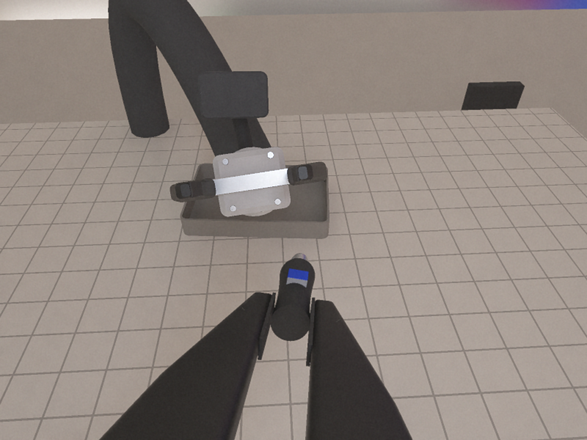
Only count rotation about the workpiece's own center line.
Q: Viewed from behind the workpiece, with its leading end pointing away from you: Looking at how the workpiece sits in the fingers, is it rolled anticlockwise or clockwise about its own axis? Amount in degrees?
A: clockwise, 3.3 degrees
